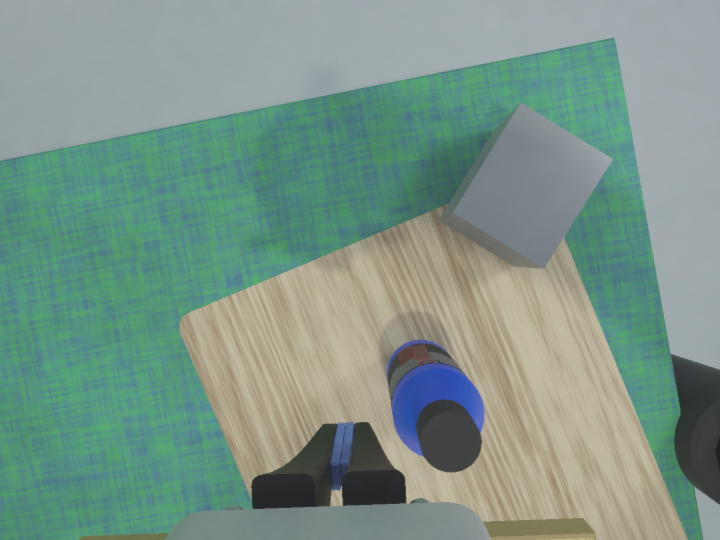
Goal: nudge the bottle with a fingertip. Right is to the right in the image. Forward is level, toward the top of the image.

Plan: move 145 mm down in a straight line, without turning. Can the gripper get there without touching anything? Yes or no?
Yes
